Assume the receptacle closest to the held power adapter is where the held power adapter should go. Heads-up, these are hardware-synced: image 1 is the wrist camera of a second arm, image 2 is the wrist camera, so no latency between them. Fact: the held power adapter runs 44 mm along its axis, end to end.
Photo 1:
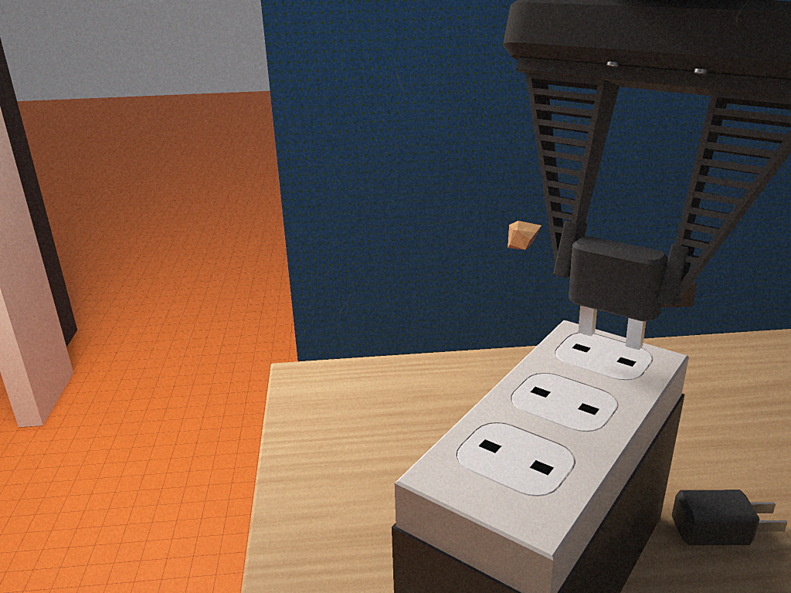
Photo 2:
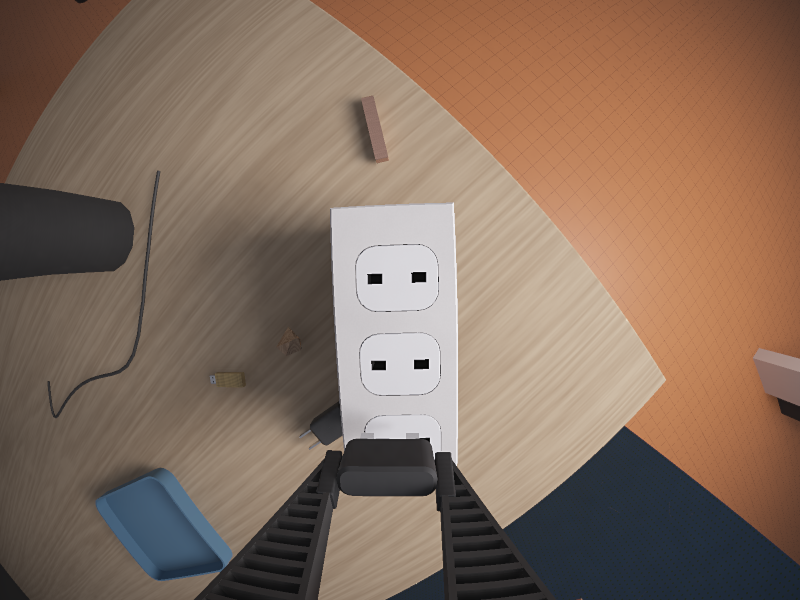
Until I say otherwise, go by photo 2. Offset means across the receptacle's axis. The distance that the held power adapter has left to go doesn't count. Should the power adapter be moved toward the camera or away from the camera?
away from the camera
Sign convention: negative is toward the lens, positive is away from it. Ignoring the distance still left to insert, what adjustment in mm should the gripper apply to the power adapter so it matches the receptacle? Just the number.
10.7
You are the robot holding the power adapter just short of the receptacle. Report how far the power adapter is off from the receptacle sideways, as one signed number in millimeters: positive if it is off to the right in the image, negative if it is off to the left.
-6.9 mm
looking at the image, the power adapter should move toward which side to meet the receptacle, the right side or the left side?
the right side
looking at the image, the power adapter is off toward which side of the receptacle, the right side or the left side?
the left side
